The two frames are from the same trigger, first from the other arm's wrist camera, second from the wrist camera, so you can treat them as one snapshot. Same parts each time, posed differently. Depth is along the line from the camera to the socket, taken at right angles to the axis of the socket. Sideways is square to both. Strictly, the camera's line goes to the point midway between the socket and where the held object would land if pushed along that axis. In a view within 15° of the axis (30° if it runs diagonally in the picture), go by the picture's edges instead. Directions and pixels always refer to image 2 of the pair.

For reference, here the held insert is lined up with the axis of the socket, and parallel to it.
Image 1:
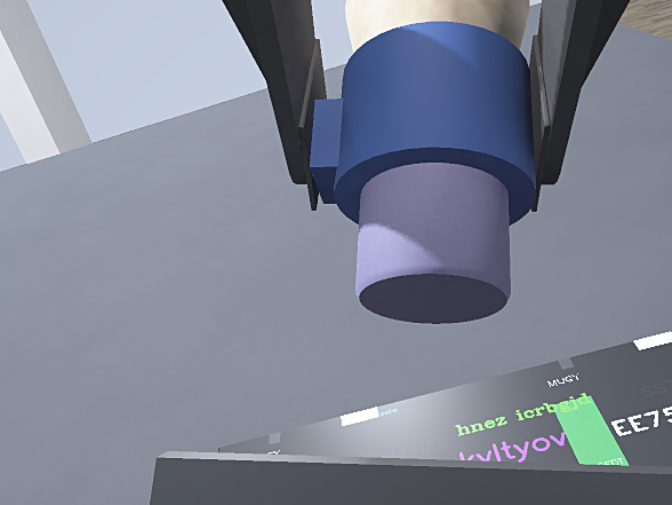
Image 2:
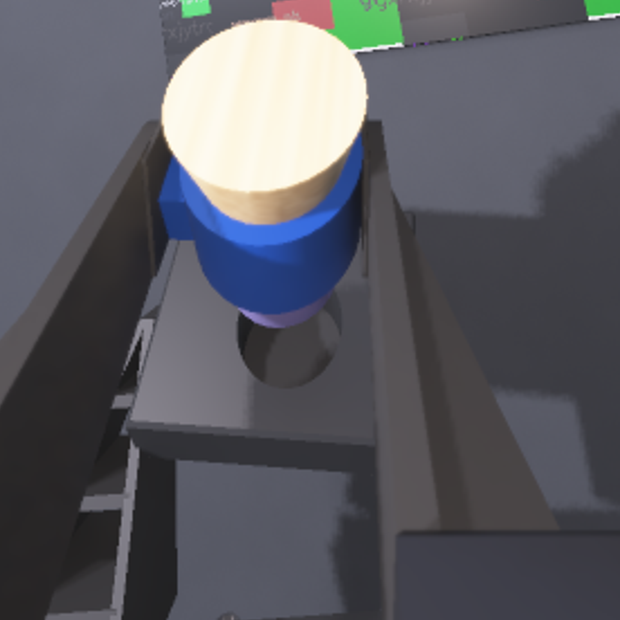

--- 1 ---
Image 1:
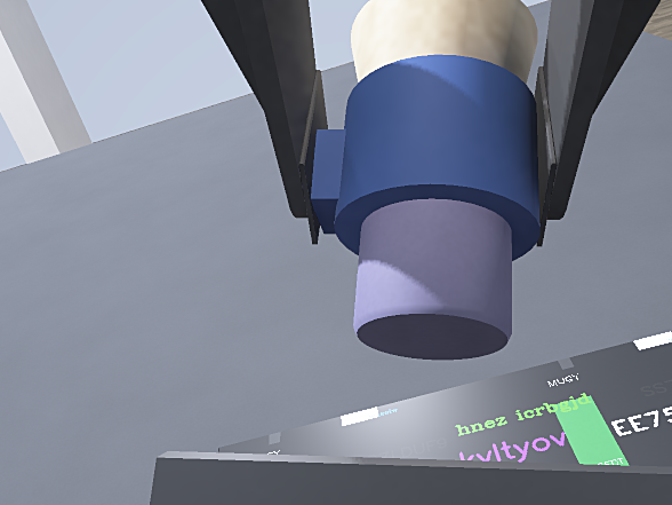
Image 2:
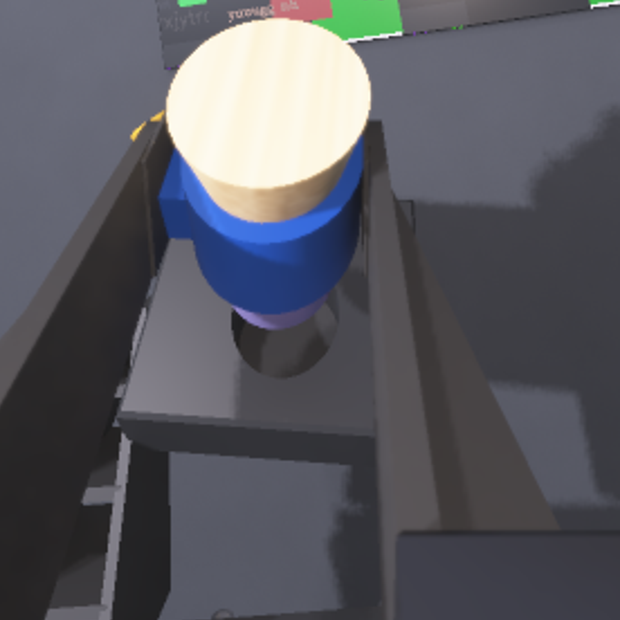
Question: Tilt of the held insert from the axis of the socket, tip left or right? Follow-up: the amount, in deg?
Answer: left, 1 degree
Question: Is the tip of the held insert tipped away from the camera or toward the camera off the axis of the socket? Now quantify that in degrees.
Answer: toward, 1 degree
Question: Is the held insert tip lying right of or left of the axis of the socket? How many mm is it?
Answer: left, 0.1 mm
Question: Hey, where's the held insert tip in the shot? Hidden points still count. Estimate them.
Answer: (280, 266)

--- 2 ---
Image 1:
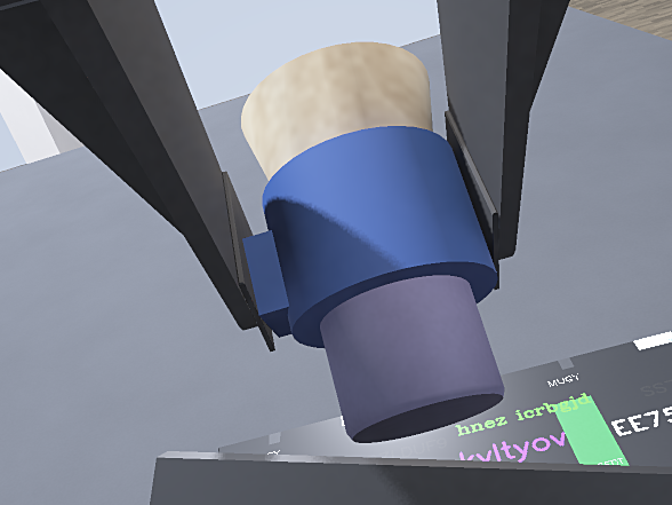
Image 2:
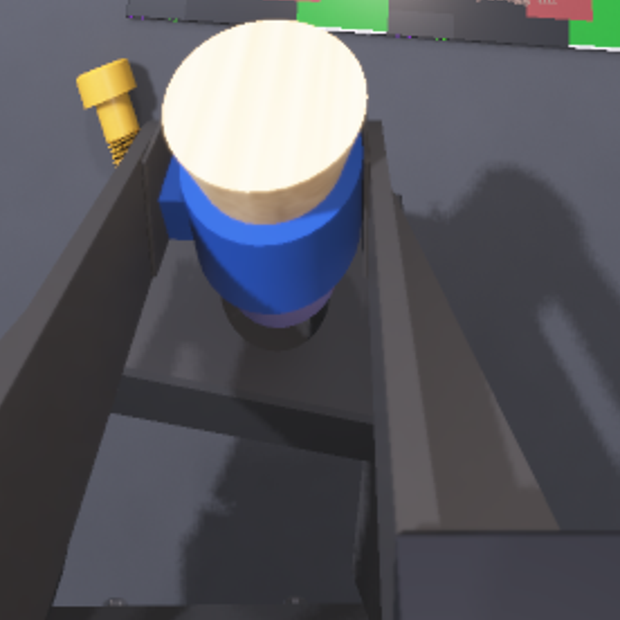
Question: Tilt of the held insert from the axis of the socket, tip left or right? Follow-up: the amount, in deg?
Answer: right, 15 degrees
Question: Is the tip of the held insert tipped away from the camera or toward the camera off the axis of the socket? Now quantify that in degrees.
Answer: away, 8 degrees
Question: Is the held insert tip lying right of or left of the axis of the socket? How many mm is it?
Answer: left, 0.2 mm
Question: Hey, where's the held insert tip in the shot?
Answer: (284, 264)
